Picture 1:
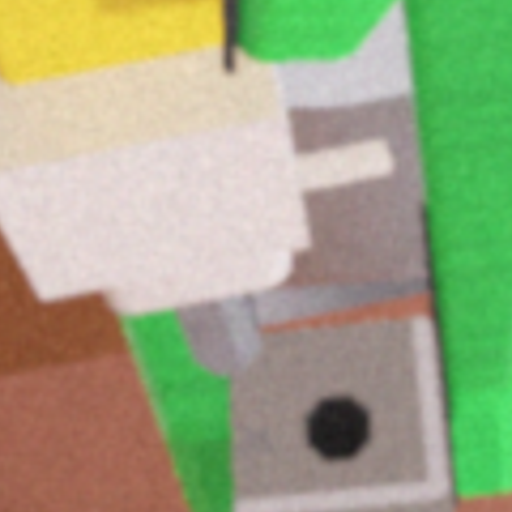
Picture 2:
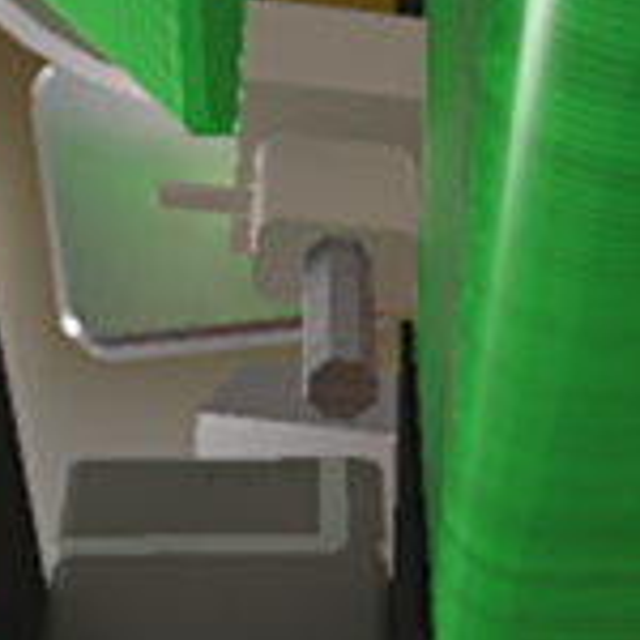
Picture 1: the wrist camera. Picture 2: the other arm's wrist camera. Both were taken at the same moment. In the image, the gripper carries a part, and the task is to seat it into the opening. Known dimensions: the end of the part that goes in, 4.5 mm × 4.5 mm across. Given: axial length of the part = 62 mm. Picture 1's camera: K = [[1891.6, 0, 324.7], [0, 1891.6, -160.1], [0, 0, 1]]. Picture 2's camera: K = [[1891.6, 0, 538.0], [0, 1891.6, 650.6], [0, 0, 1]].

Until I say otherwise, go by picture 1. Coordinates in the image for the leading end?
[226, 343]
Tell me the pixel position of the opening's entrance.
[338, 427]
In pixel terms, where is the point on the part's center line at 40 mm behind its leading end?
[129, 71]
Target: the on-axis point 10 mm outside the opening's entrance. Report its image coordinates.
[327, 379]
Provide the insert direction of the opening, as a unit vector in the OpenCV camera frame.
[0.08, 0.60, 0.80]
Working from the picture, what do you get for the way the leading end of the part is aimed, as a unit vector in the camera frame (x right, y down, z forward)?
[0.08, 0.57, 0.82]
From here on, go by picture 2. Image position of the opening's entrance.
[231, 581]
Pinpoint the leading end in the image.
[341, 389]
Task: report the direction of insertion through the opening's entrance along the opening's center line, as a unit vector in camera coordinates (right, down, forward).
[0.10, 0.66, -0.74]
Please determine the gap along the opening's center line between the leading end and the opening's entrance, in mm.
18.8 mm
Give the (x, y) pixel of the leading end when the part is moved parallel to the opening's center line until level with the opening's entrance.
[348, 581]
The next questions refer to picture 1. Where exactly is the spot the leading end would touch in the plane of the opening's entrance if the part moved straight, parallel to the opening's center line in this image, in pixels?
[256, 437]
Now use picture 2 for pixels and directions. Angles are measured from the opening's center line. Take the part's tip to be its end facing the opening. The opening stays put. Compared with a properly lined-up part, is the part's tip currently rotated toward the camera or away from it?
The tip is rotated 2.2° toward the camera.
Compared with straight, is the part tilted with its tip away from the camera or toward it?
It's tilted with its tip toward the camera.
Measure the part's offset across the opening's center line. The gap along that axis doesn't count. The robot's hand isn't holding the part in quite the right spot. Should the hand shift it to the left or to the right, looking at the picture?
It should shift it to the left.
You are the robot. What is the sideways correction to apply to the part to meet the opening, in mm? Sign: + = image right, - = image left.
-6.3 mm
